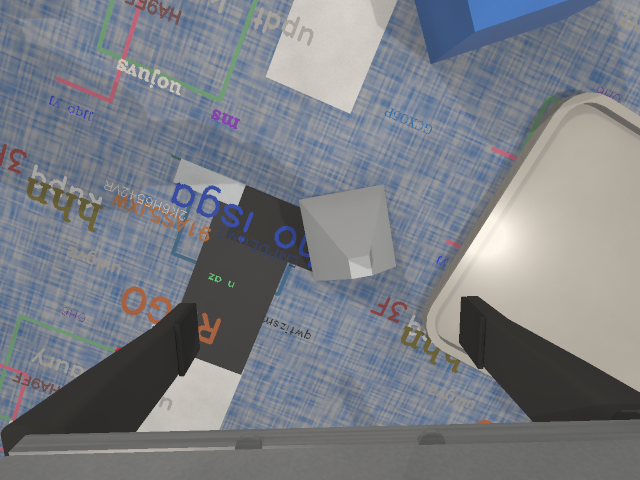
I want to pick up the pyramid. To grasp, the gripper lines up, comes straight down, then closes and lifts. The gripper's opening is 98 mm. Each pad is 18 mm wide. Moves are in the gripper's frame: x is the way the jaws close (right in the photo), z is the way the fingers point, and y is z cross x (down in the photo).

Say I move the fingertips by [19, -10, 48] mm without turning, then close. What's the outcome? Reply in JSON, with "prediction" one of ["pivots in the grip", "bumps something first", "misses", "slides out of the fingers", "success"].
{"prediction": "misses"}

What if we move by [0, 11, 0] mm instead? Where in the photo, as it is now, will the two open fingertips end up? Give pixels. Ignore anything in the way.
[200, 352] and [458, 346]

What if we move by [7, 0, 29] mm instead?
[232, 298] and [454, 293]

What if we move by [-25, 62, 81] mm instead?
[202, 370] and [368, 366]

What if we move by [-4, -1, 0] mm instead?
[187, 323] and [449, 316]

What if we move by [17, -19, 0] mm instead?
[239, 277] and [506, 270]

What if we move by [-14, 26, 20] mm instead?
[182, 364] and [409, 358]

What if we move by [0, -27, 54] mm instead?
[223, 228] and [426, 223]

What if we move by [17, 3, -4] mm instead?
[243, 336] and [509, 329]
